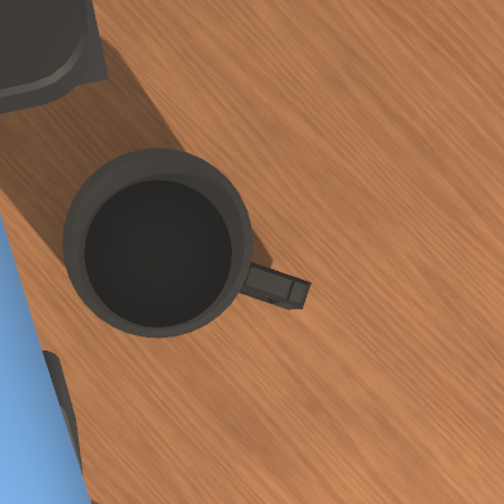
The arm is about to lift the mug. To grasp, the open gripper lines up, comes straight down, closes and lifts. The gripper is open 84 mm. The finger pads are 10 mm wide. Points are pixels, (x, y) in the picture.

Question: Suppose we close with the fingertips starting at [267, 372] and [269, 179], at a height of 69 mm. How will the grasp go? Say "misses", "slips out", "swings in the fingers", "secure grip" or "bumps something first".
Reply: secure grip
